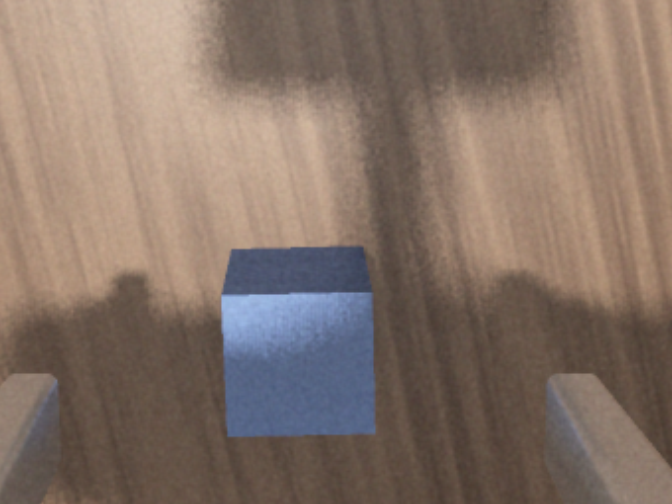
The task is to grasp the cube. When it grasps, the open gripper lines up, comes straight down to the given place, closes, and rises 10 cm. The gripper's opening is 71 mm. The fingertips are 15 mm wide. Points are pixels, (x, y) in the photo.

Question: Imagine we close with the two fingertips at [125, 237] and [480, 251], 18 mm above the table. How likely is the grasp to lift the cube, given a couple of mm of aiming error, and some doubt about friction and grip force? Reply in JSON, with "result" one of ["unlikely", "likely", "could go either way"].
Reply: {"result": "could go either way"}
